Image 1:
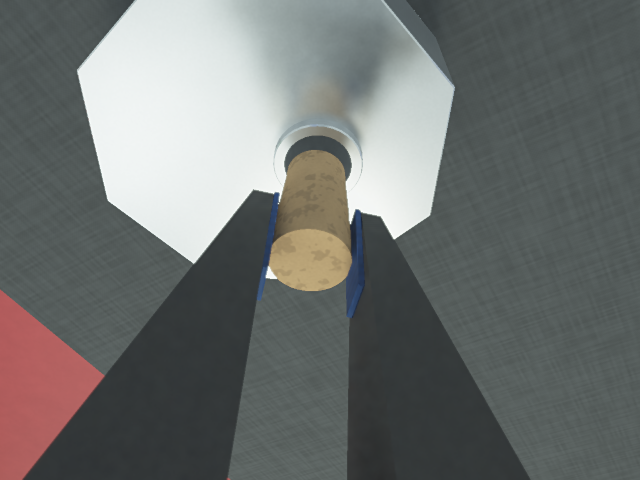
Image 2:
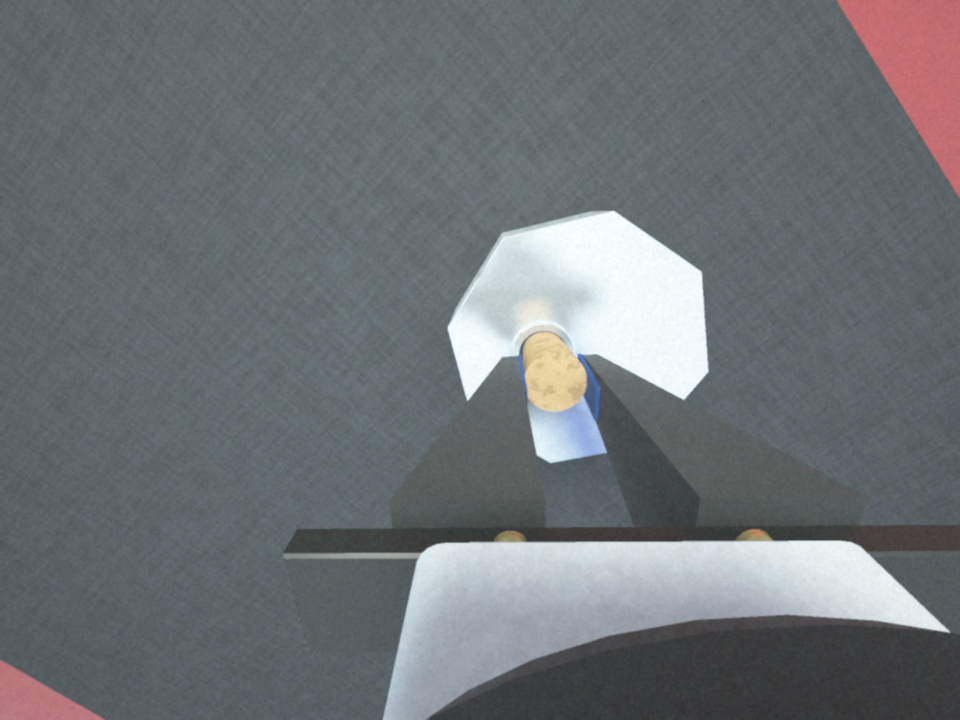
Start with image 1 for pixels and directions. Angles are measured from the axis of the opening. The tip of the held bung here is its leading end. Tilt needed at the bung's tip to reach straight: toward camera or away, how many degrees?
Away, 3°

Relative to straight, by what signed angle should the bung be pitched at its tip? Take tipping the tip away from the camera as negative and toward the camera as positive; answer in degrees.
-3°

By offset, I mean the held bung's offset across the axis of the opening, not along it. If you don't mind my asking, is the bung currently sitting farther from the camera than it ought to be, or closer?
farther

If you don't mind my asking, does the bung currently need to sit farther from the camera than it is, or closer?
closer
